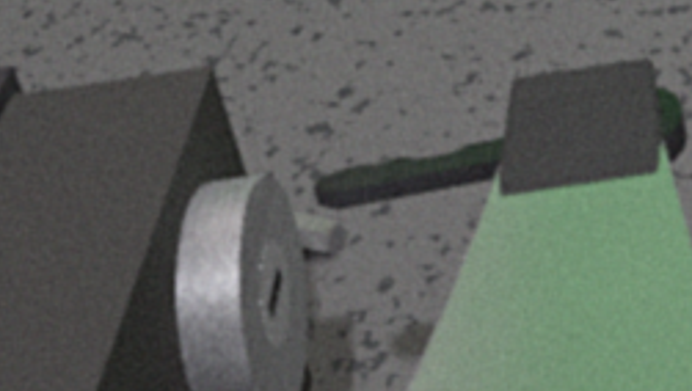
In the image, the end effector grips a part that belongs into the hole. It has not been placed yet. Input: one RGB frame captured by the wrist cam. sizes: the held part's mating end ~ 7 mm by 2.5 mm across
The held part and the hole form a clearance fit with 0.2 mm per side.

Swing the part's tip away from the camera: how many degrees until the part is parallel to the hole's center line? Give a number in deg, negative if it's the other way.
-2

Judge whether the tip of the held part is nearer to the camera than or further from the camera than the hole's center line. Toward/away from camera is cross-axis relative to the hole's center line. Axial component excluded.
Nearer

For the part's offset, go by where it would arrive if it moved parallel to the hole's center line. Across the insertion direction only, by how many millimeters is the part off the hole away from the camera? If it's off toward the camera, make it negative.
-9 mm
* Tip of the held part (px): (316, 192)
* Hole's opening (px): (275, 293)
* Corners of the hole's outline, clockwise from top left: (277, 264), (283, 281), (273, 323), (267, 306)
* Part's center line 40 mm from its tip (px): (631, 130)
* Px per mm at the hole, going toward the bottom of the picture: 8.2
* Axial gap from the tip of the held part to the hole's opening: 0.009 m
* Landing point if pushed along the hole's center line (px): (248, 202)
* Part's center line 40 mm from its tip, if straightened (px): (634, 146)
